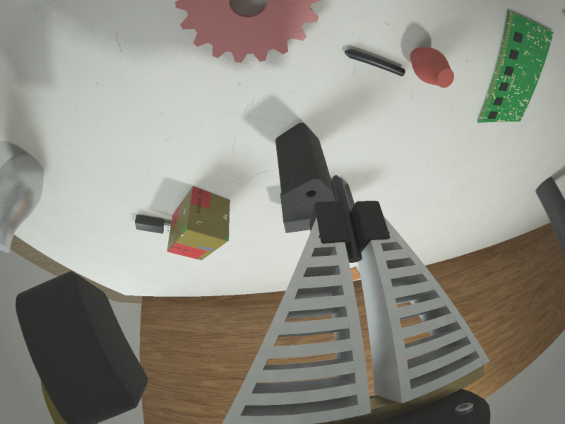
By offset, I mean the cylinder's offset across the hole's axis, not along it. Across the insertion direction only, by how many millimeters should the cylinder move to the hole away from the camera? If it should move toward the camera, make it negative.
+21.1 mm

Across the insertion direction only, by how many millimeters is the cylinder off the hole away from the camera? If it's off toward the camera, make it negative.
-21.1 mm

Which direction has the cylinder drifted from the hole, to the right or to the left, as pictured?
It has drifted to the right.

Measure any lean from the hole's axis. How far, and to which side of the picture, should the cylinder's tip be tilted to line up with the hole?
2° to the left

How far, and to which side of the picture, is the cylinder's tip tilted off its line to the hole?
2° to the right
